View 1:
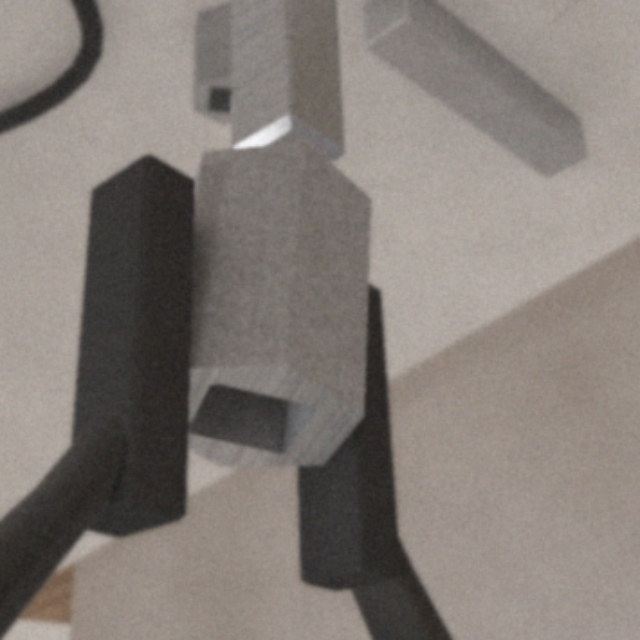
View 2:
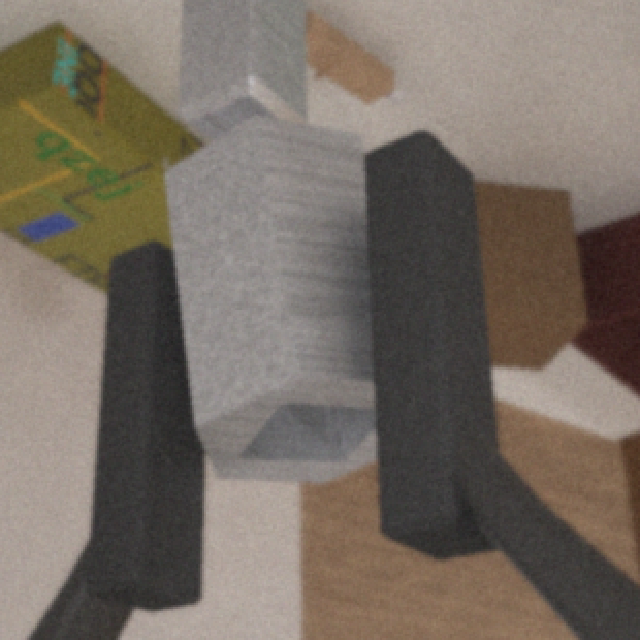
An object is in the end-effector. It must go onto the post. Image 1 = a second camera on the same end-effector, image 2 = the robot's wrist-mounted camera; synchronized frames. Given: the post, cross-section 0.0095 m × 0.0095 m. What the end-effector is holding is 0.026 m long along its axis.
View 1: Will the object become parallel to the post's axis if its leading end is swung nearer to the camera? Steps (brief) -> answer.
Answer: If it were straight, the object would be seen about 56° from end-on
It's seen about 48° from end-on
Its back end leans 56 - 48 = 8° nearer to the camera, so its leading end points further from the camera
Answer: Yes
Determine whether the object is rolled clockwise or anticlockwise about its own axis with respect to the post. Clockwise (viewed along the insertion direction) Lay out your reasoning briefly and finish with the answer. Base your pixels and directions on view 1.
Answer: Across its leading end, its midline runs from (191, 183) to (353, 227)
Matched to the post, that would run from (213, 157) to (327, 249)
So it's rolled about 30° anticlockwise
Answer: Anticlockwise
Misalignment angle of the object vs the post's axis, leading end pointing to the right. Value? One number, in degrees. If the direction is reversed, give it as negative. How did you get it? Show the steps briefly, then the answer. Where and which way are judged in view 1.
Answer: Leading end at (273, 205)
20 mm back along its center line: (256, 364)
If it were straight, that would be at (276, 378)
The difference has a component of 19.5 px to the left
At about 10.44 px/mm, that's 19.5 / 10.44 = 1.9 mm
Its back end leans asin(1.9 / 20) = 5° that way, so its leading end points to the right
Answer: 5
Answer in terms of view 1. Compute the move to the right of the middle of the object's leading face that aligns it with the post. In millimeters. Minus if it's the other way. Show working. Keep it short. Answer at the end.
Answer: Leading end at (273, 205), post at (288, 159)
Gap along the axis ≈ 7.8 mm
Pushed straight on, it lands at (272, 146)
Its miss has a component of 15.2 px to the left
Scale that way ≈ 9.06 px/mm
Offset = 15.2 / 9.06 = 1.7 mm
Answer: 1.7
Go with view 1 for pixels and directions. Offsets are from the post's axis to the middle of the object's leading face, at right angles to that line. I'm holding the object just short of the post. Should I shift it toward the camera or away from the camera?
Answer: I should shift it away from the camera.
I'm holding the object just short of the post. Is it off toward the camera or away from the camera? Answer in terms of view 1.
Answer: It's off toward the camera.
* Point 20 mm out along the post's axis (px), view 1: (292, 318)
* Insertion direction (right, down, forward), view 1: [-0.01, -0.90, 0.44]
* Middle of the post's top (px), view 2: (242, 128)
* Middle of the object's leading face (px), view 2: (269, 186)
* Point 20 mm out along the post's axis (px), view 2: (240, 308)
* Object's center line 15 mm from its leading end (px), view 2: (293, 320)
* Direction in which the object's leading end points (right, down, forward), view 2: [-0.15, -0.85, 0.50]
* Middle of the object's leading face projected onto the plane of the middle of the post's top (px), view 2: (269, 118)
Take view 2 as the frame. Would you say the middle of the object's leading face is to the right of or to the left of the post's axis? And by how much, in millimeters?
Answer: 2.6 mm right
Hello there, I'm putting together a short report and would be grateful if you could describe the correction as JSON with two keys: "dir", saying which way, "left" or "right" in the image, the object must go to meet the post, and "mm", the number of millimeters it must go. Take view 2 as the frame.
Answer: {"dir": "left", "mm": 2.6}
